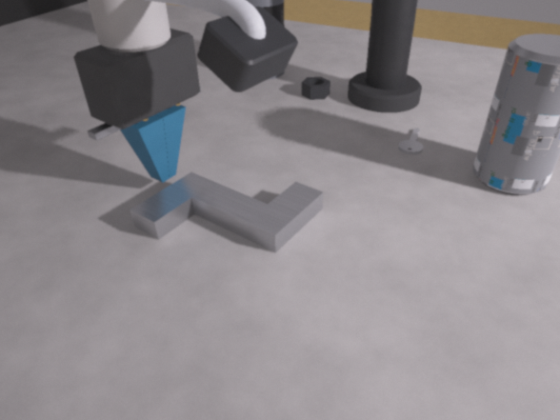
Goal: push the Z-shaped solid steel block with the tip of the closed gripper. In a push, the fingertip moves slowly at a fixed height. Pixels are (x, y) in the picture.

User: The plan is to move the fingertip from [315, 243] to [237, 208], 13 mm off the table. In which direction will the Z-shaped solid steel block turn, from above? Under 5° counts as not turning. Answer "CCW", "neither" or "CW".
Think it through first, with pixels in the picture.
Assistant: In the picture, it goes mostly left.
The center of mass is at [230, 209]. Projected to the push's height, it's at [229, 205].
The push's line passes through the center of mass.
Pushing left, through the center of mass, slides it with almost no turn.
Answer: neither
